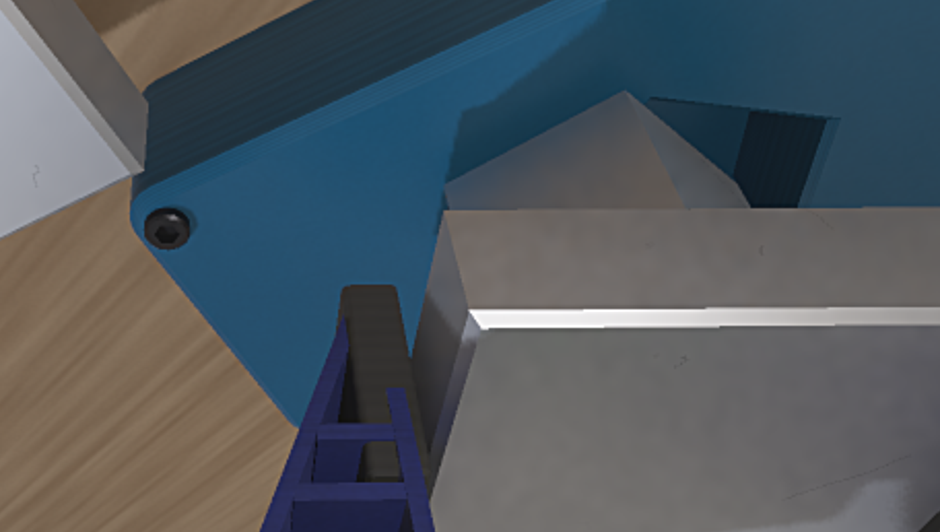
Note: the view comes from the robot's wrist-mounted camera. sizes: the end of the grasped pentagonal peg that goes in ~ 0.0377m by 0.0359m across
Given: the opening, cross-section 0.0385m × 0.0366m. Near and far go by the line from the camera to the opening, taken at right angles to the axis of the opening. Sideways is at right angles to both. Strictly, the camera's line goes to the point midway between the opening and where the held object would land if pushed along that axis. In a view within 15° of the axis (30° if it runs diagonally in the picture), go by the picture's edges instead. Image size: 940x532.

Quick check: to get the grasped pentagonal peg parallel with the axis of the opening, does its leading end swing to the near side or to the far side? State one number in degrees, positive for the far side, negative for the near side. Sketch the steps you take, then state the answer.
Leading end at (574, 215)
30 mm back along its center line: (642, 388)
If it were straight, that would be at (642, 388)
The difference has a component of 0.0 px to the near side
At about 5.28 px/mm, that's 0.0 / 5.28 = 0.0 mm
Its tail end leans asin(0.0 / 30) = 0° that way
Answer: 0
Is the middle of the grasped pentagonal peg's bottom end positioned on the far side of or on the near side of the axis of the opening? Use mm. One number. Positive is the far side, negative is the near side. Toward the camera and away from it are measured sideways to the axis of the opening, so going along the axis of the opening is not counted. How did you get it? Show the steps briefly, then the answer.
Leading end at (574, 215), opening at (678, 216)
Gap along the axis ≈ 2.2 mm
Pushed straight in, it lands at (570, 205)
Its miss has a component of 54.5 px to the near side
Scale that way ≈ 5.22 px/mm
Offset = 54.5 / 5.22 = 10.4 mm
Answer: -10.4
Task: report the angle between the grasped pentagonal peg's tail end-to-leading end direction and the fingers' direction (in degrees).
0
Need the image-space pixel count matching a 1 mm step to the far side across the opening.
5.1
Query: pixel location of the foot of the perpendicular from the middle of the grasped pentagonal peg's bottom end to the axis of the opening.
(684, 227)
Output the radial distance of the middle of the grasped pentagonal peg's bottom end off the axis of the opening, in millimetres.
15.7
